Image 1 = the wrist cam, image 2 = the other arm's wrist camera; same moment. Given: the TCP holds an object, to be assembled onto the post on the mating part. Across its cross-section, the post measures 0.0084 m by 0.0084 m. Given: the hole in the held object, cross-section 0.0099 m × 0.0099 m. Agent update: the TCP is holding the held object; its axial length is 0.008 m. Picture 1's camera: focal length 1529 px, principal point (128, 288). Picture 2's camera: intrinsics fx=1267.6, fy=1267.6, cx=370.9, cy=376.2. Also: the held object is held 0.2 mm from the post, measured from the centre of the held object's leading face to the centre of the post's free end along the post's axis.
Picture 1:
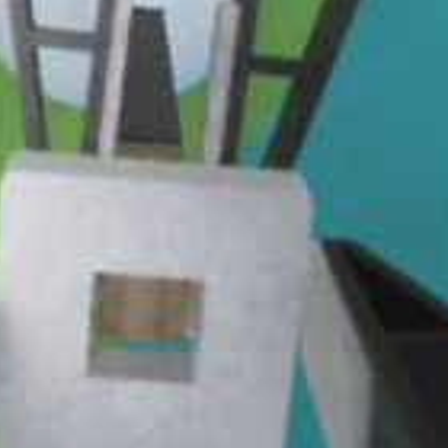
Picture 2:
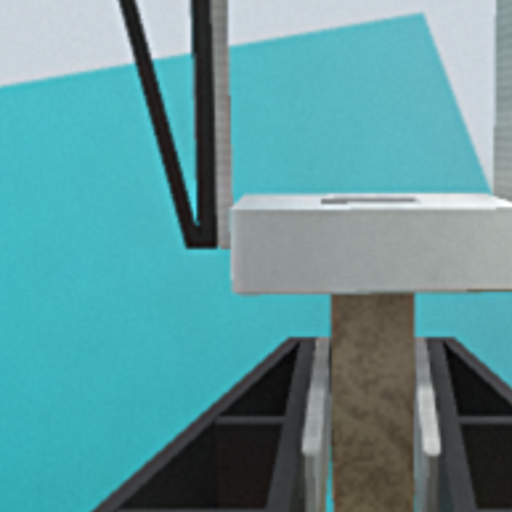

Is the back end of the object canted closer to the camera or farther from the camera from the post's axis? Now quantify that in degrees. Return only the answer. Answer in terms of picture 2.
closer, 0.1°
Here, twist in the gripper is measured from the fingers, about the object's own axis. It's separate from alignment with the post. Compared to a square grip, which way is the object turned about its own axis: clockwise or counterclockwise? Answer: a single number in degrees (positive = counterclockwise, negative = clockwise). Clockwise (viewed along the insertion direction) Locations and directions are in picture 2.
-6.5
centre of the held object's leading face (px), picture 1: (144, 300)
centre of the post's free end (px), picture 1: (144, 298)
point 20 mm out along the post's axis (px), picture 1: (146, 380)
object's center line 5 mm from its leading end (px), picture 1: (144, 318)
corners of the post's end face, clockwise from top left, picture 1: (102, 252), (193, 259), (184, 344), (96, 337)
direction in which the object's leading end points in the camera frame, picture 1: [0.00, -0.32, 0.95]
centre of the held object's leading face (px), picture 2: (370, 277)
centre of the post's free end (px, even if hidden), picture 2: (370, 279)
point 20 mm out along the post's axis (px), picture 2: (369, 78)
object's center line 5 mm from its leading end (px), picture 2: (370, 228)
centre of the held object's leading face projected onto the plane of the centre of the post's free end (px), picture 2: (370, 279)
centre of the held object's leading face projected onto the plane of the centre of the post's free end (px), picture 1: (144, 299)
